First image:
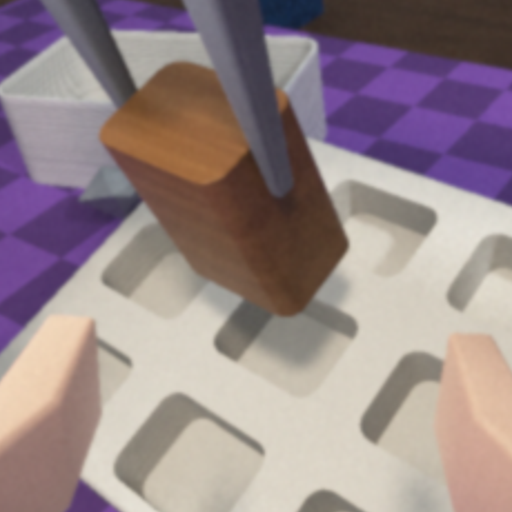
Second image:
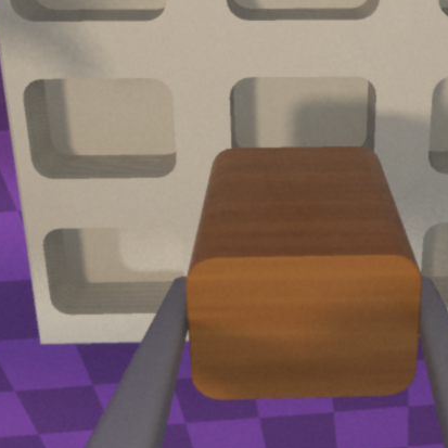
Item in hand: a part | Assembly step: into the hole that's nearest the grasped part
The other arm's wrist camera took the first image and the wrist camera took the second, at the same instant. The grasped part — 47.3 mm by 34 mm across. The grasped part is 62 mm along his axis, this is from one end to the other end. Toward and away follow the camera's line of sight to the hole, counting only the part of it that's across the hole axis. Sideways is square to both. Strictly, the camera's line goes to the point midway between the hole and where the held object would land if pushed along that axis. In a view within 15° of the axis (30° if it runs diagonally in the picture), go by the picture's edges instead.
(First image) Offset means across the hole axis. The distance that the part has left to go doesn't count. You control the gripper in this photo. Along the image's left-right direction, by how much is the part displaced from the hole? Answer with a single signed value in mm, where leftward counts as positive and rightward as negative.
-9 mm
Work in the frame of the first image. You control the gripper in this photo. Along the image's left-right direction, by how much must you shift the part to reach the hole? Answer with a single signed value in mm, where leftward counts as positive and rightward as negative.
+9 mm
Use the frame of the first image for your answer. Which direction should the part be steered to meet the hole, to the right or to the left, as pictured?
It should be steered to the left.
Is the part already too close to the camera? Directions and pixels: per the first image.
No
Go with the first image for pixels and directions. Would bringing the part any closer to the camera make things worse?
No
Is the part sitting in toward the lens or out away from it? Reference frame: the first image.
out
